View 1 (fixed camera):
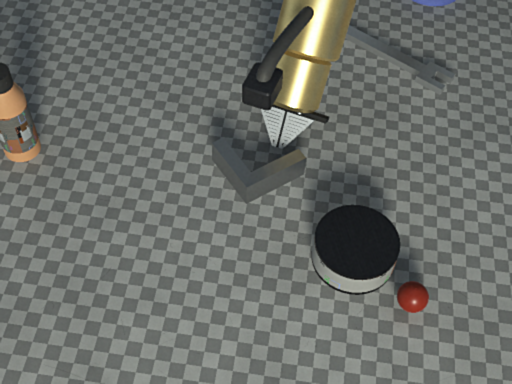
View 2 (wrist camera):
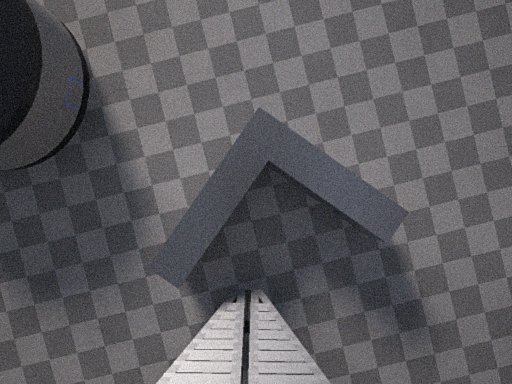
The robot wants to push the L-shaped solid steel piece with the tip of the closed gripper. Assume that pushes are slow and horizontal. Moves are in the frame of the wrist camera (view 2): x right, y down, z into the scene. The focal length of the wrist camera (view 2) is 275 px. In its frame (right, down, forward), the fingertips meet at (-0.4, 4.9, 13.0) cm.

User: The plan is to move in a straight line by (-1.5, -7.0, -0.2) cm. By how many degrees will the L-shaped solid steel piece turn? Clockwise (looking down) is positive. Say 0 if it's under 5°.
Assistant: 47
